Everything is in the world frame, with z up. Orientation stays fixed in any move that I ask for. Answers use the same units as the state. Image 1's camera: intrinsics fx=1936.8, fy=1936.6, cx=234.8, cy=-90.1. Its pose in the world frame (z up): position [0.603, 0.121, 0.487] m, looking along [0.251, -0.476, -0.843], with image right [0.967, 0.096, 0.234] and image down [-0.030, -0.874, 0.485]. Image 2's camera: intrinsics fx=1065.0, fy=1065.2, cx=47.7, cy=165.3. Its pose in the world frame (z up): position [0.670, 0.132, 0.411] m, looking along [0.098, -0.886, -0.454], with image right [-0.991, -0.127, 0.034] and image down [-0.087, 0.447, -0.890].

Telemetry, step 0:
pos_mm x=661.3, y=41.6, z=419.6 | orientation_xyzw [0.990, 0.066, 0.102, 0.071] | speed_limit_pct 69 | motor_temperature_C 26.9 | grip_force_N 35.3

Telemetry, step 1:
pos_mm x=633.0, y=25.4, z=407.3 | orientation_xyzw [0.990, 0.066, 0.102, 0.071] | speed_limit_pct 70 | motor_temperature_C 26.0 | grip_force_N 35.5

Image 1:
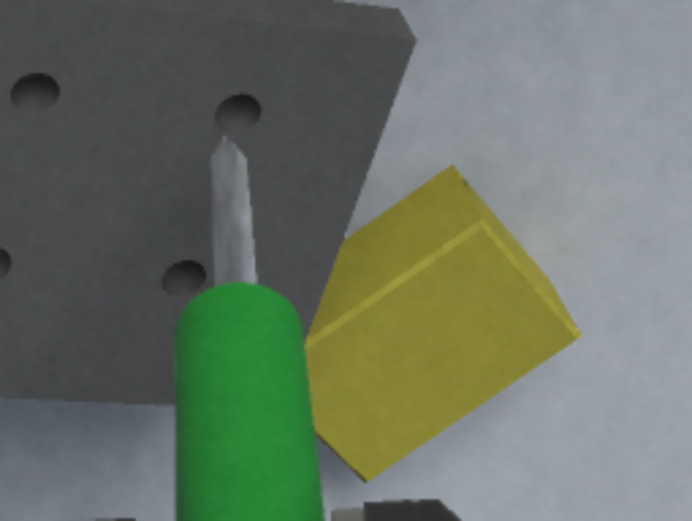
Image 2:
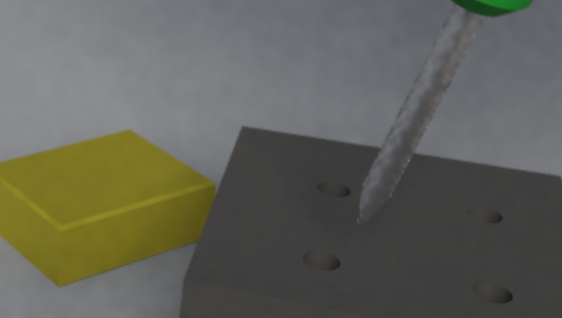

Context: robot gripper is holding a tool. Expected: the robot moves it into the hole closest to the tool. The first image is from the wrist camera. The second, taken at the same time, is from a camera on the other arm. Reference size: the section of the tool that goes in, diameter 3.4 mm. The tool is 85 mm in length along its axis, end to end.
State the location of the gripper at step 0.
x=661.3, y=41.6, z=419.6

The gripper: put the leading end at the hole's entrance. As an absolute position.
x=636.1, y=23.0, z=400.3

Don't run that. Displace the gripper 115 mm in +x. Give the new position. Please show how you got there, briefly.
Now at x=633.0, y=25.4, z=407.3
Move by x=115.0, y=0.0, z=0.0
x: 633.0 + 115.0 = 748.0
y: 25.4 + 0.0 = 25.4
z: 407.3 + 0.0 = 407.3
=> x=748.0, y=25.4, z=407.3

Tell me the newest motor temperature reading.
26.0 C
